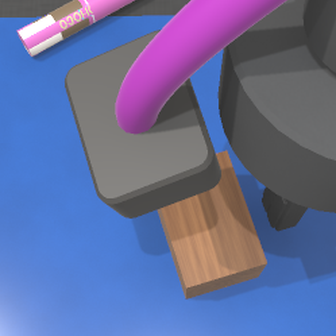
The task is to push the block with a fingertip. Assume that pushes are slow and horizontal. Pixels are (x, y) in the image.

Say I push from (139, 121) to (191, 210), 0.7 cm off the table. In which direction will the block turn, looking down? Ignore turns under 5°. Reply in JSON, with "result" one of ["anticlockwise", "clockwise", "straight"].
{"result": "straight"}

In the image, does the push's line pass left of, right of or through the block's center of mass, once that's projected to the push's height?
Through it

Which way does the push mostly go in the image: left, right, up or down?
down
